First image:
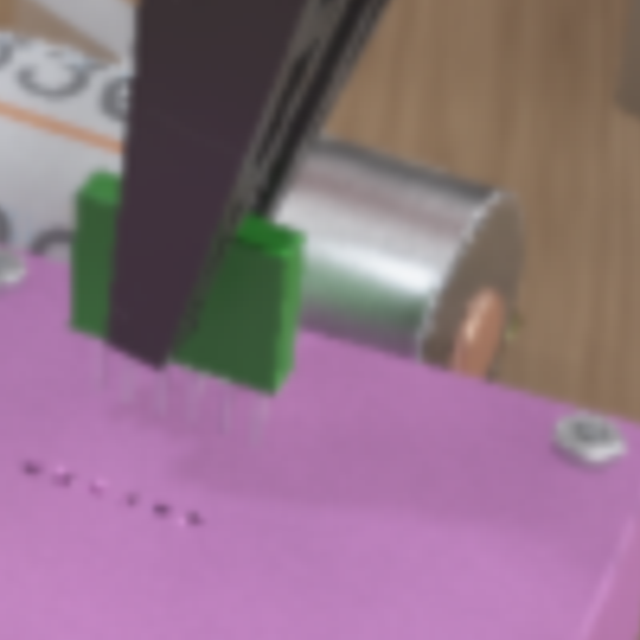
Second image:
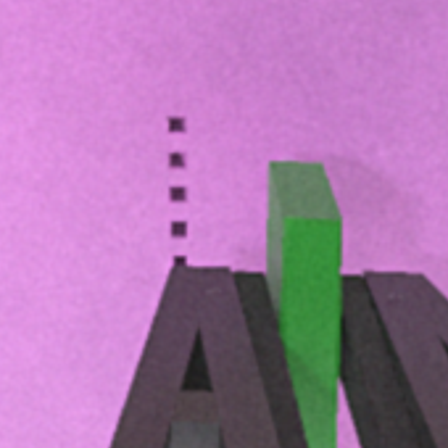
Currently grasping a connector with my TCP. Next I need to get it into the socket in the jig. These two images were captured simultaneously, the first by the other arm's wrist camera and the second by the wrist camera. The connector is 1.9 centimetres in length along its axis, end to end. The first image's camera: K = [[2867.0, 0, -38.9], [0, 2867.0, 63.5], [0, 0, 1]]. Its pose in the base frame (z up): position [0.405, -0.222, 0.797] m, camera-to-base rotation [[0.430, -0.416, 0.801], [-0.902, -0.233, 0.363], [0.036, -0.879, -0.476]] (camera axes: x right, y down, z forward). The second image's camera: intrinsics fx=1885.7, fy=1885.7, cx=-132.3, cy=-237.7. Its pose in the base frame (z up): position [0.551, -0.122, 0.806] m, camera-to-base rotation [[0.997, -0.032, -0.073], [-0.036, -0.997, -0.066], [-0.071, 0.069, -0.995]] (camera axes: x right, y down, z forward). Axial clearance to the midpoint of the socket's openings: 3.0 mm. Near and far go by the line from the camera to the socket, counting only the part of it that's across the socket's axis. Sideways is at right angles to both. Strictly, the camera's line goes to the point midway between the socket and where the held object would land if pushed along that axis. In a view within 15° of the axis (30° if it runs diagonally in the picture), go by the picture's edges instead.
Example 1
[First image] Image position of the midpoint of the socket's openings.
[112, 493]
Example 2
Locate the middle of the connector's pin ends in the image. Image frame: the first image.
[175, 416]
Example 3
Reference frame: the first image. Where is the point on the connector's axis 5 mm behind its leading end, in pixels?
[179, 362]
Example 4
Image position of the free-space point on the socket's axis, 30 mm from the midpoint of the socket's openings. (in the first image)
[139, 132]
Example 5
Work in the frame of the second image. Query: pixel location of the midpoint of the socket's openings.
[178, 212]
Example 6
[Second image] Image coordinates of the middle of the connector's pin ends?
[284, 249]
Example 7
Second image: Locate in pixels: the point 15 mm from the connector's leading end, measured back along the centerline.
[304, 329]
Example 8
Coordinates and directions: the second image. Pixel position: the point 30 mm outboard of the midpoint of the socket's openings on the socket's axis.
[228, 375]
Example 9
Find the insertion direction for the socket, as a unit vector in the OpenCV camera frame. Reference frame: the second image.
[0.07, -0.07, 1.00]
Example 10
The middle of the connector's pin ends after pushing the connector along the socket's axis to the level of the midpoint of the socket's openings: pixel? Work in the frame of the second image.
[278, 235]
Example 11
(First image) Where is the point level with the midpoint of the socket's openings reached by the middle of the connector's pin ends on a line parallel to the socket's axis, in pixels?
[172, 449]
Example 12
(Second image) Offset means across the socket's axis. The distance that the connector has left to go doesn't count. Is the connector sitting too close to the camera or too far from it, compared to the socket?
Too far
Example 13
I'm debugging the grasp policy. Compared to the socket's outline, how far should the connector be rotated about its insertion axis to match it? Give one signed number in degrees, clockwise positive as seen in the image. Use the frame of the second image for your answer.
-3°
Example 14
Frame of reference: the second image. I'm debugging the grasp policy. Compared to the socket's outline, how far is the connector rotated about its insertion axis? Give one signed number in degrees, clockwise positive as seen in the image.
3°
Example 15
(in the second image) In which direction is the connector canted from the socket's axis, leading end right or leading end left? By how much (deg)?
right, 4 degrees
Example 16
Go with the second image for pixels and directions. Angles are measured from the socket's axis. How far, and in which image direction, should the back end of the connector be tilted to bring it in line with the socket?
4° to the right
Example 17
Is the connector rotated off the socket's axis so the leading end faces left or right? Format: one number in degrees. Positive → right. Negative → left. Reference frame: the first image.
+1
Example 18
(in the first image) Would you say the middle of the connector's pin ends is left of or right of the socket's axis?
right
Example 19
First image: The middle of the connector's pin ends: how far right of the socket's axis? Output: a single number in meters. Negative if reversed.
+0.004
